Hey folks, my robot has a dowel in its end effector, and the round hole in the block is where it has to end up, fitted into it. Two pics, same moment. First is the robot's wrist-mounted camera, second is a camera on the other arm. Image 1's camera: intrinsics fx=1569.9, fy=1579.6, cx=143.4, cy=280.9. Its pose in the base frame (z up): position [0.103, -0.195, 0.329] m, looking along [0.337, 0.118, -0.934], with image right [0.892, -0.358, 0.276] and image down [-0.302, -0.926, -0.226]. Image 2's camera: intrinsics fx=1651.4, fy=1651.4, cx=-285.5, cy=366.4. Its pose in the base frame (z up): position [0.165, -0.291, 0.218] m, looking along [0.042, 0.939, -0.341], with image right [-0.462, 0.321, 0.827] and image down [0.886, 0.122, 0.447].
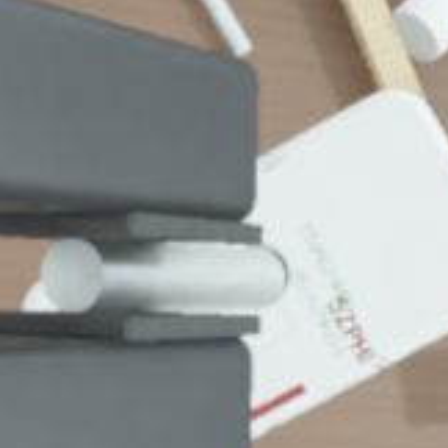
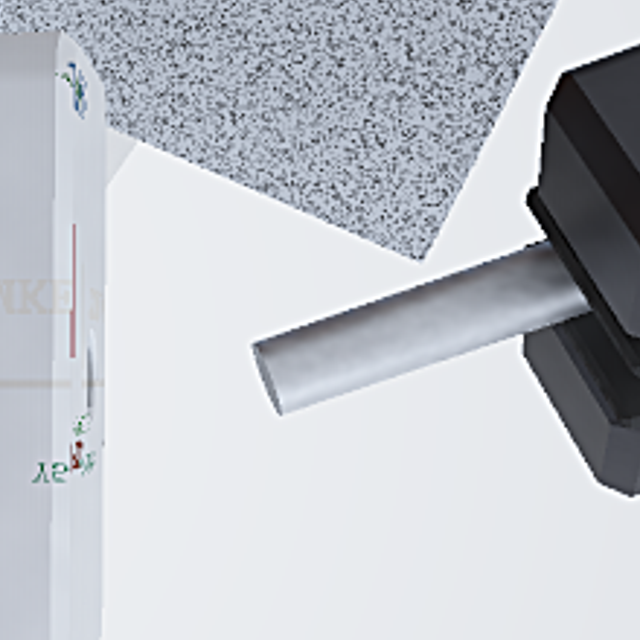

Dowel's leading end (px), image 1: (257, 279)
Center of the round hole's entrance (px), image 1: (257, 274)
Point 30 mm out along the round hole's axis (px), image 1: (224, 242)
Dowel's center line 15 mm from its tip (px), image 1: (168, 277)
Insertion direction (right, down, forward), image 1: [0.15, 0.07, 0.99]
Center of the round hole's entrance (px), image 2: (91, 374)
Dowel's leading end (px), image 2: (266, 379)
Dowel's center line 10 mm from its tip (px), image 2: (426, 324)
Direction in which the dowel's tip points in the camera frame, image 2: [-0.92, 0.34, 0.18]
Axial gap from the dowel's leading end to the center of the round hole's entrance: 10.9 mm
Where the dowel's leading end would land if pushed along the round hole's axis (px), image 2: (89, 377)
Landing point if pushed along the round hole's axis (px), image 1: (267, 288)
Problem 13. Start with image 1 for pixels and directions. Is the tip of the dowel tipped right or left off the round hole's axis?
Right
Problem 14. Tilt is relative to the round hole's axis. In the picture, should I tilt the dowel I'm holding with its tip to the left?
Yes
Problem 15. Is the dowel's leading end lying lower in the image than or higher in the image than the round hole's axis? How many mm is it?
1.2 mm lower
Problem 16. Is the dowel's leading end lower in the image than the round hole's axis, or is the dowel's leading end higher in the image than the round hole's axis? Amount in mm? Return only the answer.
1.2 mm lower
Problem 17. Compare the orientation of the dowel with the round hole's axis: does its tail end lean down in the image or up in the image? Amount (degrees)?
2.9 degrees down
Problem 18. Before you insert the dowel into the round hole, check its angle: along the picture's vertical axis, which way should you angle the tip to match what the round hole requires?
Down
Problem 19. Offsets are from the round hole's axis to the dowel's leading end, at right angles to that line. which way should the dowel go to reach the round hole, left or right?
left
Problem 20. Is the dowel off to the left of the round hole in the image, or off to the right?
It's off to the right.
